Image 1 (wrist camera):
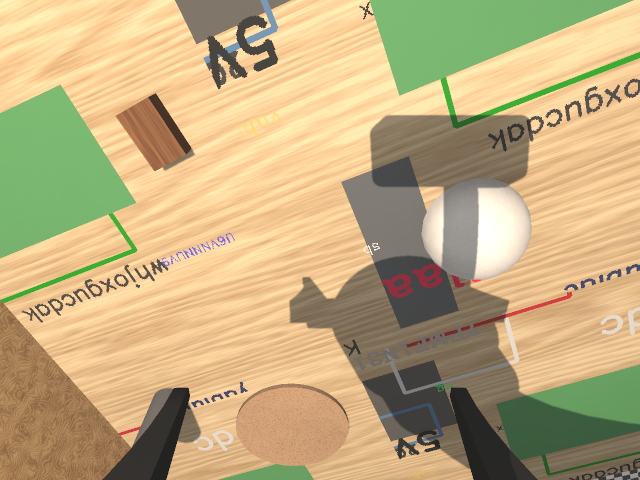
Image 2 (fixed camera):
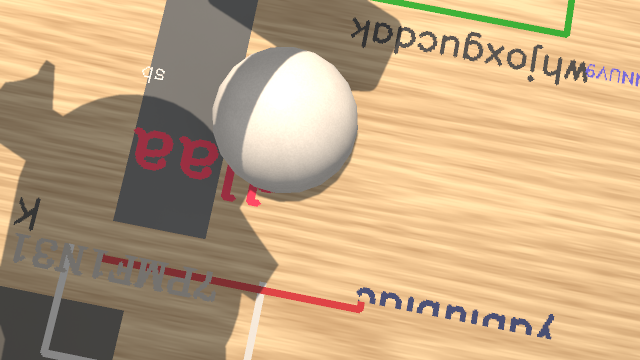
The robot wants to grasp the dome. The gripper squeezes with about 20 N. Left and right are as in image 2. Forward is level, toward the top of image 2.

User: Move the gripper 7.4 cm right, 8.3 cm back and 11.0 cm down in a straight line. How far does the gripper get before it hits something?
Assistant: All the way
